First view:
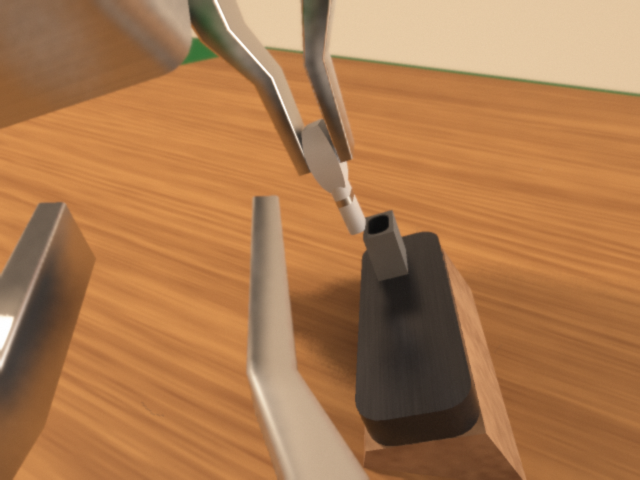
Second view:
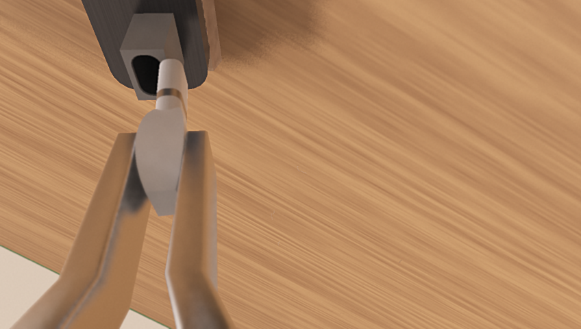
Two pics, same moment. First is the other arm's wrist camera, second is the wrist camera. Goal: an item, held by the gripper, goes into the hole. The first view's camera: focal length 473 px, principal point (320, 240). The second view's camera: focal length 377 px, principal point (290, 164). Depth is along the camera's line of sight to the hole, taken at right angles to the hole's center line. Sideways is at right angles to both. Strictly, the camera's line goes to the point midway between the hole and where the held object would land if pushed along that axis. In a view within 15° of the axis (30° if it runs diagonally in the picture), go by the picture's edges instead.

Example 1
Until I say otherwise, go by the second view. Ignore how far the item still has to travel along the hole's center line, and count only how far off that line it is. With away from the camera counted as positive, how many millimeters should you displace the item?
3.7 mm
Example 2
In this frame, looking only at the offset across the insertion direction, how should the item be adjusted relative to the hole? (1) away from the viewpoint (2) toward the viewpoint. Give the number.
1
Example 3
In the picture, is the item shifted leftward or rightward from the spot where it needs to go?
It's shifted rightward.
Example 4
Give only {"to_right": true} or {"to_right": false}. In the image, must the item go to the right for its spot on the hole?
{"to_right": false}
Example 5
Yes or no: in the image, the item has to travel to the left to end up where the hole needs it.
Yes
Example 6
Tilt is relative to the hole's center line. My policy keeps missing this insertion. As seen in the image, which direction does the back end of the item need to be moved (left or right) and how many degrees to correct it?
Left, 6 degrees
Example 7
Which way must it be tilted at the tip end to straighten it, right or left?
right
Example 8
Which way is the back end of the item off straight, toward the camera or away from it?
Away from the camera, by 2°.
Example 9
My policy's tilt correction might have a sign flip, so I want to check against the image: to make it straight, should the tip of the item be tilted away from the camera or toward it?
The tip should be tilted away from the camera.
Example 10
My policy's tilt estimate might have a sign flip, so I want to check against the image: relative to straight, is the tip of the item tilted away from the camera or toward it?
The tip is tilted toward the camera.
